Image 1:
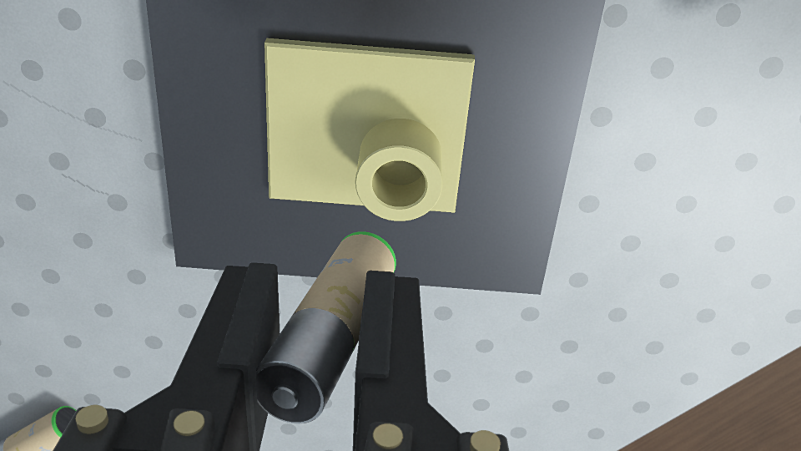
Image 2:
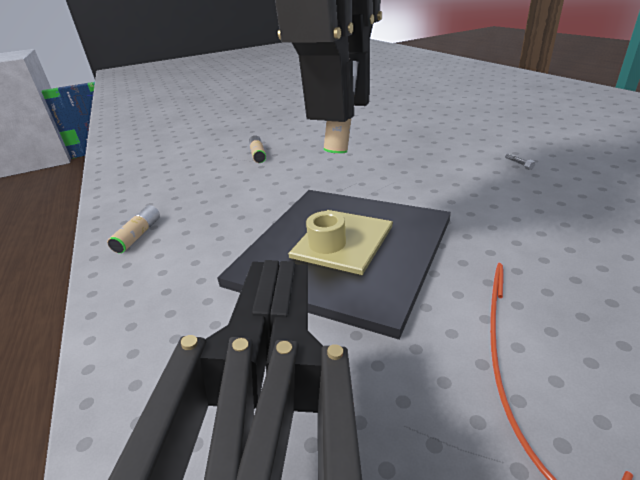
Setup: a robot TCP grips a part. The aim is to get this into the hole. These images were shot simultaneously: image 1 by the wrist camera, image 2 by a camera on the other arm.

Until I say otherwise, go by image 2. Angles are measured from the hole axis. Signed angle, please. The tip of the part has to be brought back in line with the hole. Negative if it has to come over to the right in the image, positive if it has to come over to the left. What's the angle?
-9.8°
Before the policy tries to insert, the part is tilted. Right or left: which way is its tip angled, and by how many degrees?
Left, 9.8 degrees
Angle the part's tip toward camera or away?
away
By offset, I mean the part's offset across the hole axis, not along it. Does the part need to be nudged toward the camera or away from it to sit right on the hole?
Toward it
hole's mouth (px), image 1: [398, 185]
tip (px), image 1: [367, 257]
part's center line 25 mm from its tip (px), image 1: [332, 317]
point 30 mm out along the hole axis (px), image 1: [394, 245]
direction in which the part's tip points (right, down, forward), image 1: [0.26, -0.46, 0.85]
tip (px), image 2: [335, 151]
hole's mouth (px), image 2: [325, 220]
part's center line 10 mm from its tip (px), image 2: [337, 134]
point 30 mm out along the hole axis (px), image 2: [322, 178]
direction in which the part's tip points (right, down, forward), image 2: [-0.09, 0.91, 0.41]
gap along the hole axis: 46.1 mm
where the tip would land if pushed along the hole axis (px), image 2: [339, 217]
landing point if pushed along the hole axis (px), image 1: [378, 162]
